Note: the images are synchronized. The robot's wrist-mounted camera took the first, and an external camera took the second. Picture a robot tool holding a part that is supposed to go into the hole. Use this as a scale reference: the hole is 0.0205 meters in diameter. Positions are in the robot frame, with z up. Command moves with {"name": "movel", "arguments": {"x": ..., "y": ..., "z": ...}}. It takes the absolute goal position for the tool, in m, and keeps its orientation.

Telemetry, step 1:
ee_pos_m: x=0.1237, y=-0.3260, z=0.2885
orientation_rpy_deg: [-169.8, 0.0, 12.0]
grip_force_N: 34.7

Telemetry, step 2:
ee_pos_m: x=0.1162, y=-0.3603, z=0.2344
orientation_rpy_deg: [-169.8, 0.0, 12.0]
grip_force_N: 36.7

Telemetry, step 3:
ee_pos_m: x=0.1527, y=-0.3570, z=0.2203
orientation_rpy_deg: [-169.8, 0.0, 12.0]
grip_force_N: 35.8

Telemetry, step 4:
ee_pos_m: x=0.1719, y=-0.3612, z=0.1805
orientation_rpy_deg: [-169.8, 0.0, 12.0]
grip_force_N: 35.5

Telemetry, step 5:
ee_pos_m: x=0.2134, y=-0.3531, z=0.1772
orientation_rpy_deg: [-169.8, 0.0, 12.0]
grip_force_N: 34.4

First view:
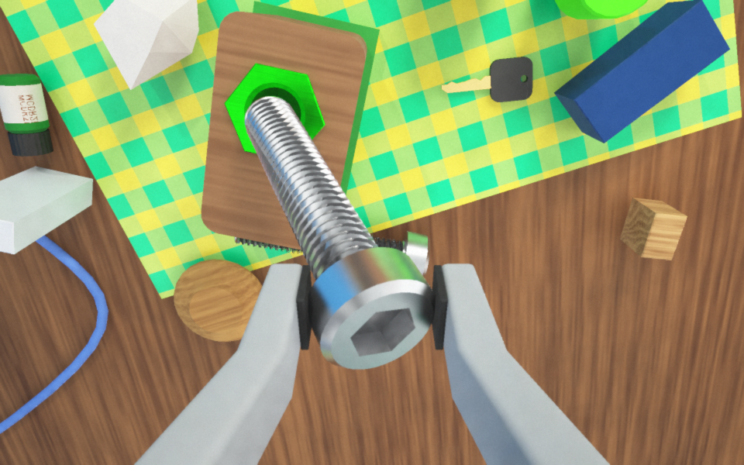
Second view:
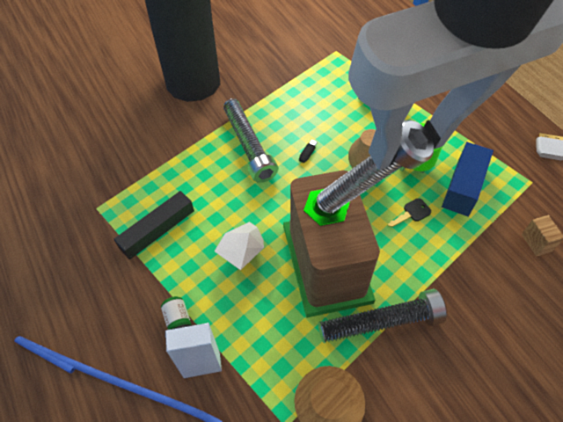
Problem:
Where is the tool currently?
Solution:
x=0.2134, y=-0.3531, z=0.1772
